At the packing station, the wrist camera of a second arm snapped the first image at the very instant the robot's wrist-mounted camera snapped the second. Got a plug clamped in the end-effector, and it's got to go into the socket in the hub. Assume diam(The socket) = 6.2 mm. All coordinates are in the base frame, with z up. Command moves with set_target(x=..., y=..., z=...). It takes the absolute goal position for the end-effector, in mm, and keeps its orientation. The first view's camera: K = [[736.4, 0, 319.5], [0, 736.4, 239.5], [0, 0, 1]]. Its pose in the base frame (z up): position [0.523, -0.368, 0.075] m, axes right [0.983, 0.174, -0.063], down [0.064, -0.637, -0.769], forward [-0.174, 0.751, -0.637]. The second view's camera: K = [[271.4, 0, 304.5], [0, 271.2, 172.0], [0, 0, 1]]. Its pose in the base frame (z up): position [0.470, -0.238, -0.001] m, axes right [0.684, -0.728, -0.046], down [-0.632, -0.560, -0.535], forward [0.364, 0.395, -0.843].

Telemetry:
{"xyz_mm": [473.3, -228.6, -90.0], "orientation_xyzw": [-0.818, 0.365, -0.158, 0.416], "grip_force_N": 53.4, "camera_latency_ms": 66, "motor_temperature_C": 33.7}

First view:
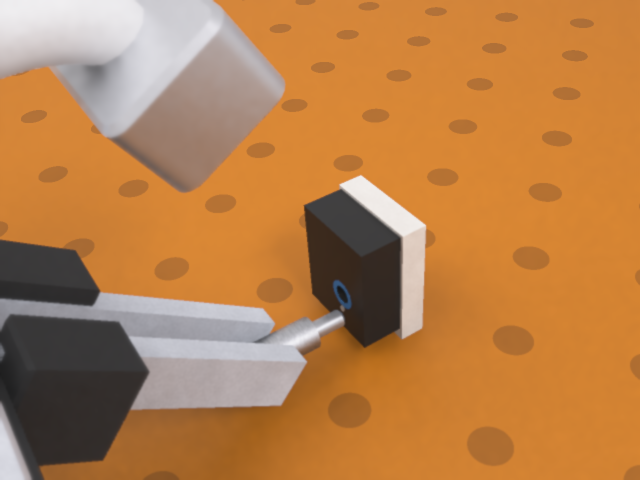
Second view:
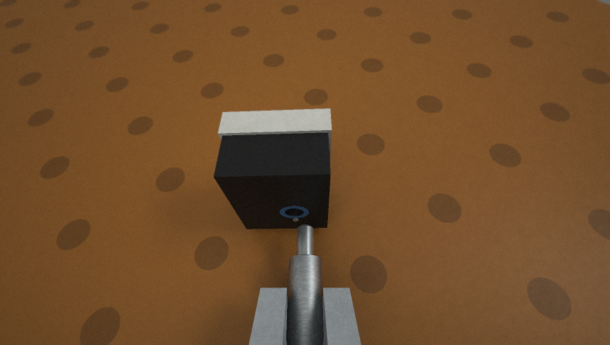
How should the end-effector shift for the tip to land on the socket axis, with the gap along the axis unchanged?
set_target(x=471.0, y=-226.2, z=-84.7)

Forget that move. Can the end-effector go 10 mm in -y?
set_target(x=473.3, y=-238.6, z=-90.0)
